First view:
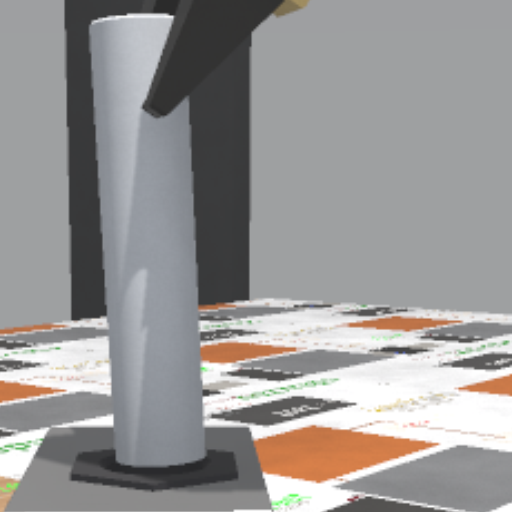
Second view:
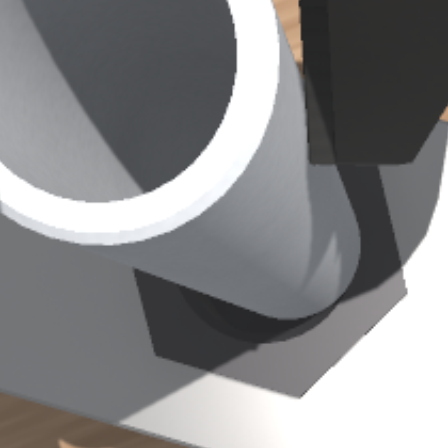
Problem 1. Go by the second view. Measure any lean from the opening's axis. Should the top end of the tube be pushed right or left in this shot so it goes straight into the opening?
Right.

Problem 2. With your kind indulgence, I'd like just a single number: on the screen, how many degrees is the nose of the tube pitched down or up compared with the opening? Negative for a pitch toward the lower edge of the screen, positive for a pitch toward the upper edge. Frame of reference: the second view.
+2°

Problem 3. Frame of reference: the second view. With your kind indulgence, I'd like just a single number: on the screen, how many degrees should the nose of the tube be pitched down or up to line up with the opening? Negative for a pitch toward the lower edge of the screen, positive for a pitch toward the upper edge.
-2°

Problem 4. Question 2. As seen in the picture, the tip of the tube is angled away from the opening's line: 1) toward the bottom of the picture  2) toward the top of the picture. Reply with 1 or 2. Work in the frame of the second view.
2

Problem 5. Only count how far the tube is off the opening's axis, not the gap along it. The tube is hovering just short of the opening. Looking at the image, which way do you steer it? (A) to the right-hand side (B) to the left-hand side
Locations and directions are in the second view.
B

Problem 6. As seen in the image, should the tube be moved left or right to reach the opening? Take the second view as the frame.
Left

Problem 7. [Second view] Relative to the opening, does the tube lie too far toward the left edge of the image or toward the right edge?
It lies too far toward the right edge.
